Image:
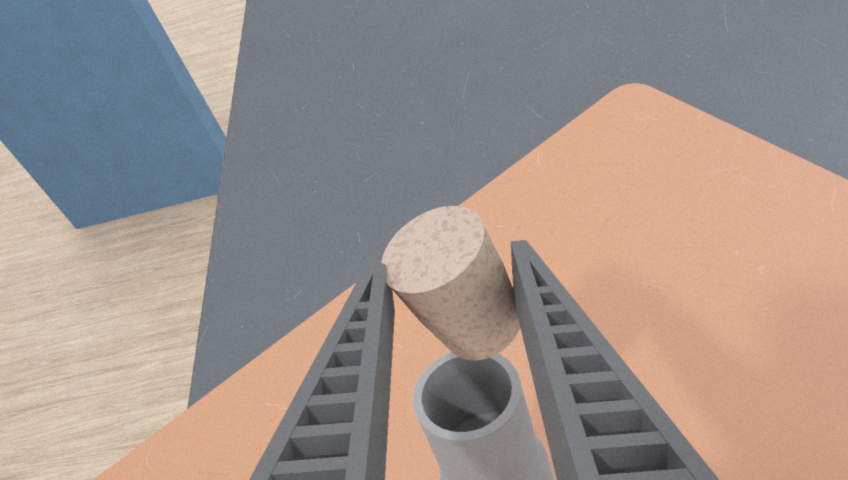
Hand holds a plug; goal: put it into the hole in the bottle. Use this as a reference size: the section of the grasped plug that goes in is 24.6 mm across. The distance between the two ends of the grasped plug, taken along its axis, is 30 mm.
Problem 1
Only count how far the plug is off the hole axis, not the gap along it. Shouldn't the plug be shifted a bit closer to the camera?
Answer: No

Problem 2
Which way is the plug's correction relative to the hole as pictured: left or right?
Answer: Left

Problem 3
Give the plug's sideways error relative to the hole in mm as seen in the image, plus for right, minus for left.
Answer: +9.9 mm

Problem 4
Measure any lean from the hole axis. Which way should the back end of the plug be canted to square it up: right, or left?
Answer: It should be canted right.

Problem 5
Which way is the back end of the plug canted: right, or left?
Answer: It's canted left.

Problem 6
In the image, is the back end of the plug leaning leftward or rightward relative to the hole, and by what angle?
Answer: Leftward, 12°
